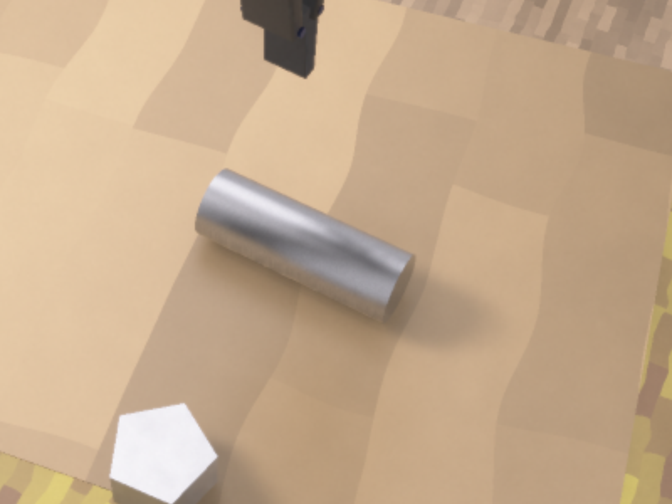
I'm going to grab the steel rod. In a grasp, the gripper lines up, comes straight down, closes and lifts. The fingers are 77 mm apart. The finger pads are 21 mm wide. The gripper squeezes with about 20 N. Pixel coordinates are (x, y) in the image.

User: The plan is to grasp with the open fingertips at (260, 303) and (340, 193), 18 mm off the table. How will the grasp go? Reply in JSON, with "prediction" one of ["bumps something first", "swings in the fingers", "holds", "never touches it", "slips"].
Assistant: {"prediction": "holds"}
